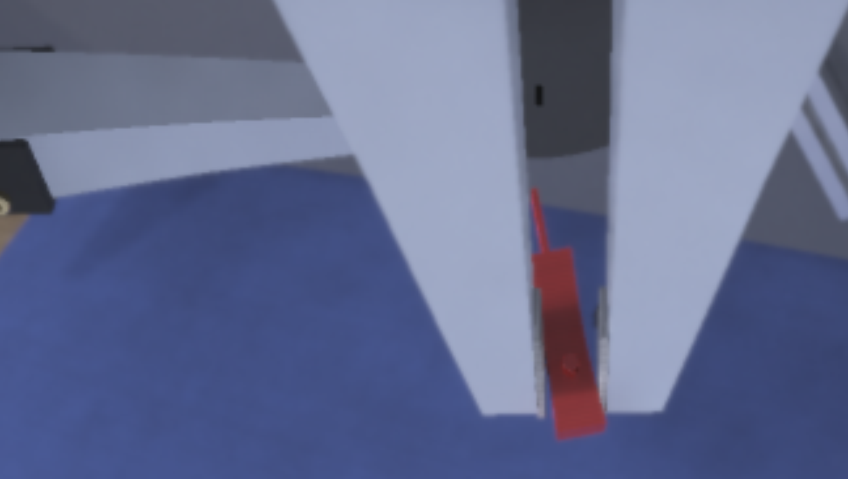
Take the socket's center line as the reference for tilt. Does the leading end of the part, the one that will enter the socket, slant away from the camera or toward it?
toward
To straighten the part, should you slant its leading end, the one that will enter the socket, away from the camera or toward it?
away
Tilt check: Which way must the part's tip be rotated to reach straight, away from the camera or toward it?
The tip must be rotated 15° away from the camera.
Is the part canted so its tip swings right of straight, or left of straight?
Left
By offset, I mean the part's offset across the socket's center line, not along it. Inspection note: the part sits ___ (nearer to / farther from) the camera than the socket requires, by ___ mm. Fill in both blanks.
Nearer to, 2 mm
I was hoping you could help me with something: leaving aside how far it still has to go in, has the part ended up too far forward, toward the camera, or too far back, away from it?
forward
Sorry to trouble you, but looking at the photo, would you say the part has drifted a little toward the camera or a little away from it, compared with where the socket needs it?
toward
